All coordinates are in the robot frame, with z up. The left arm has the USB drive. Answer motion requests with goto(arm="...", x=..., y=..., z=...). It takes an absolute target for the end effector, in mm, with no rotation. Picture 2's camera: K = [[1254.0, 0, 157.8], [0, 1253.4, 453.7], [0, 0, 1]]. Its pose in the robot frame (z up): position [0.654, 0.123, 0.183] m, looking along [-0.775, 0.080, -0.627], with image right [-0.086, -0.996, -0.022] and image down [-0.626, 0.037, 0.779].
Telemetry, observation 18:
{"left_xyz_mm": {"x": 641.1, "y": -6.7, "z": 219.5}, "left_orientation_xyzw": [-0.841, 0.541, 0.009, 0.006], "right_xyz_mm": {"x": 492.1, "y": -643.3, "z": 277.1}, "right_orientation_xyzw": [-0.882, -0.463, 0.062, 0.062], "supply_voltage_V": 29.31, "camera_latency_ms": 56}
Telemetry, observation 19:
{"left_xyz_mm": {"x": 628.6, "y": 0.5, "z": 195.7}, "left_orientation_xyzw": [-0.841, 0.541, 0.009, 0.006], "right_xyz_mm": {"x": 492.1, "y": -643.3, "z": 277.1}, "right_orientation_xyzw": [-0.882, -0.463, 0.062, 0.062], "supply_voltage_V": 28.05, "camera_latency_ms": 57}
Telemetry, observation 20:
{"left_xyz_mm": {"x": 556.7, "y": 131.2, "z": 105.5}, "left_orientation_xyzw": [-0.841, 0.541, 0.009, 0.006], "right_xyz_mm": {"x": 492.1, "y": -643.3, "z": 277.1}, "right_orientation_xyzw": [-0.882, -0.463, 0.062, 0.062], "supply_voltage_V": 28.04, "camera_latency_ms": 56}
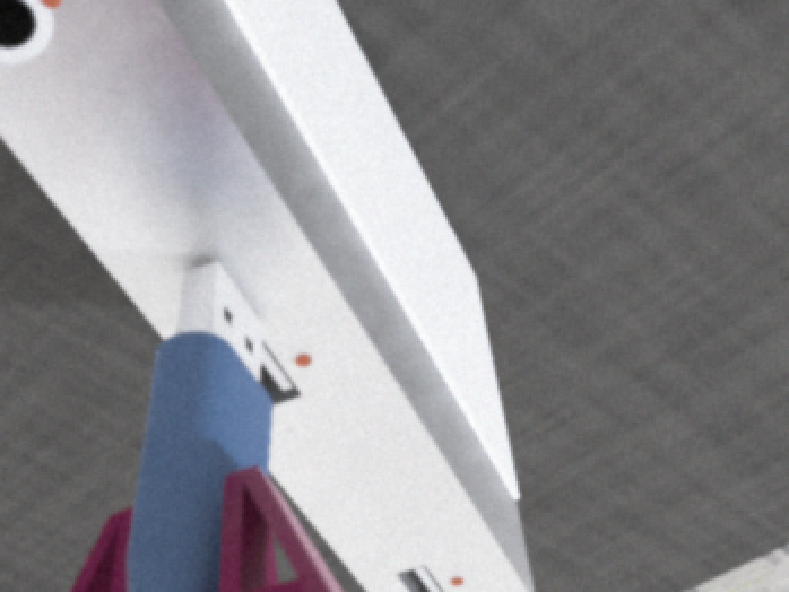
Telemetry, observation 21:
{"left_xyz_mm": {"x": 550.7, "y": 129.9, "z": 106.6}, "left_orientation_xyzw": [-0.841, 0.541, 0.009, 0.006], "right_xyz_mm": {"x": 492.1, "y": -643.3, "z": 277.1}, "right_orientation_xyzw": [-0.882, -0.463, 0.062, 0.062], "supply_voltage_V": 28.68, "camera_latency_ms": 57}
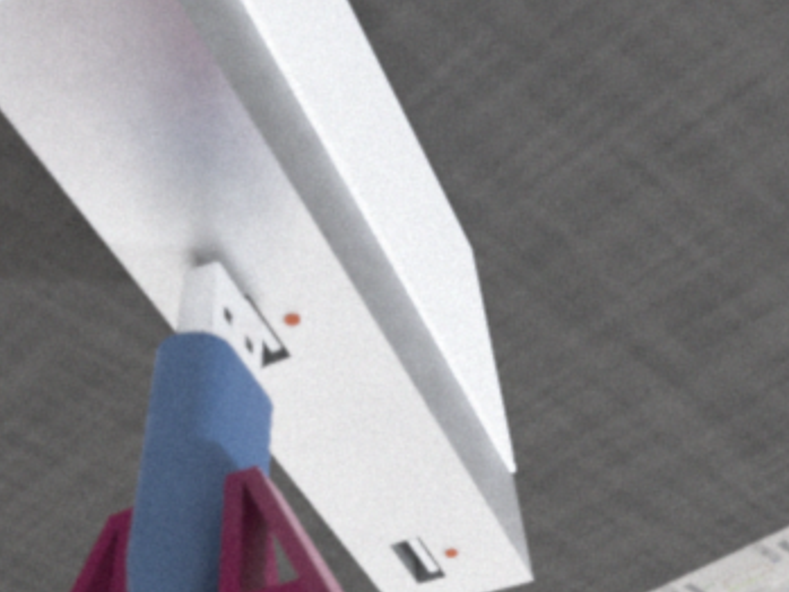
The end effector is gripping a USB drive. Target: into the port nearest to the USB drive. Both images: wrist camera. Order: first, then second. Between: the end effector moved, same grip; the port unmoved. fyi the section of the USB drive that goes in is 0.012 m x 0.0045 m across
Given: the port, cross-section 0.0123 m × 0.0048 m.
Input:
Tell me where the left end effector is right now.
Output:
{"x": 550.7, "y": 129.9, "z": 106.6}
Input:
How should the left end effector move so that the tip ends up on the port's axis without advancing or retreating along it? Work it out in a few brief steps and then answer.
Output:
Now at {"x": 550.7, "y": 129.9, "z": 106.6}
Move by {"x": -7.3, "y": -3.1, "z": 0.0}
x: 550.7 - 7.3 = 543.4
y: 129.9 - 3.1 = 126.8
z: 106.6 + 0.0 = 106.6
Answer: goto(arm="left", x=543.4, y=126.8, z=106.6)
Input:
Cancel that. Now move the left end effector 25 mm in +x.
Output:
goto(arm="left", x=575.7, y=129.9, z=106.6)
